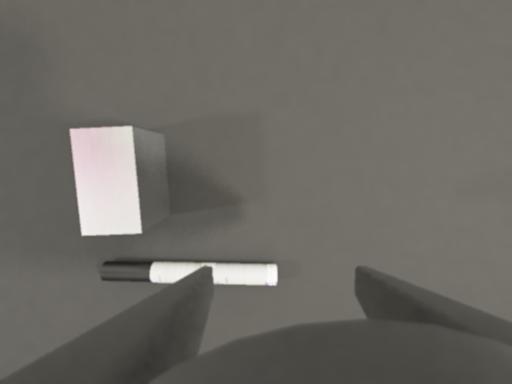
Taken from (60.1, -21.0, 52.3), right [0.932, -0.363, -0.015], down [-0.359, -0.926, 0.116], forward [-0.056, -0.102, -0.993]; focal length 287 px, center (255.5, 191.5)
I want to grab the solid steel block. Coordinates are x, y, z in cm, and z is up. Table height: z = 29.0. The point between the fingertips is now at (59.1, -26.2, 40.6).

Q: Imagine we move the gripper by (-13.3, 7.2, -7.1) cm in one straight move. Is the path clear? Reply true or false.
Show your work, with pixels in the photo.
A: Path of the gripper's tip: (284, 280) to (52, 207)
Height above the table: 11.6 cm to 4.5 cm
After 13.6 cm, a finger hits the solid steel block at (131, 225).
Answer: false
